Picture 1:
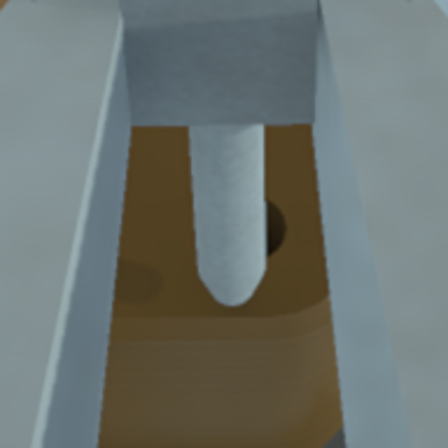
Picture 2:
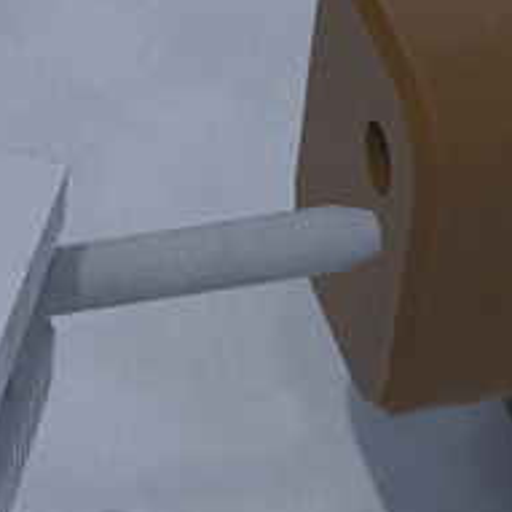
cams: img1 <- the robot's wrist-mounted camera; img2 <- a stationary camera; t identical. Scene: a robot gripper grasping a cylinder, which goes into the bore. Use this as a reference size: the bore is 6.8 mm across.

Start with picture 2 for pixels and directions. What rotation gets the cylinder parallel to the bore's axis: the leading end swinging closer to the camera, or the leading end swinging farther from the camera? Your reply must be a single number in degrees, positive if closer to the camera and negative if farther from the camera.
-1

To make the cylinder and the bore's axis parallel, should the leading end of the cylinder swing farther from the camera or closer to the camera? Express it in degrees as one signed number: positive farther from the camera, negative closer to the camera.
+1

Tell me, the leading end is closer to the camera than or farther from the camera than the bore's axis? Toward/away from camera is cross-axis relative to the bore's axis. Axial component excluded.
closer

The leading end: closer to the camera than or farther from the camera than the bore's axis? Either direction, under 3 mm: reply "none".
closer

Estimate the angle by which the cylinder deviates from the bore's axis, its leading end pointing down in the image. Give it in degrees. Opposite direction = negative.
0
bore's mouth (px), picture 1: (249, 227)
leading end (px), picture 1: (232, 285)
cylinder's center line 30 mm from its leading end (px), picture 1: (224, 77)
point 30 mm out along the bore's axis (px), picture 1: (248, 28)
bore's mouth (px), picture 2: (377, 157)
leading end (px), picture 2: (373, 232)
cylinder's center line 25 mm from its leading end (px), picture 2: (91, 275)
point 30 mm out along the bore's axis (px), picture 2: (44, 210)
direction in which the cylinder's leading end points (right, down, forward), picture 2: [0.98, -0.15, 0.15]
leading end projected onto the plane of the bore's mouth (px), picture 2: (402, 227)
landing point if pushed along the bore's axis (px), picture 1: (232, 300)

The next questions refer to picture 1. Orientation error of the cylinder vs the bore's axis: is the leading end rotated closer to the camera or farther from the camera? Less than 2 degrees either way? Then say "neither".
neither

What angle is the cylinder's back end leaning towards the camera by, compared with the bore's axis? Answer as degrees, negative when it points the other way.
-1
